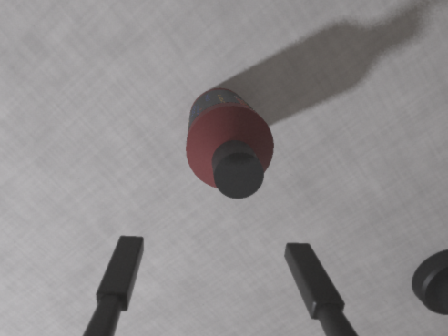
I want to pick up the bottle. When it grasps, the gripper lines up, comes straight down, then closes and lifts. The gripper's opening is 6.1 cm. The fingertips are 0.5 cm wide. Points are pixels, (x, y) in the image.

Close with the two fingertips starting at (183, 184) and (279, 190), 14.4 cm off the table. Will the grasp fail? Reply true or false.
true
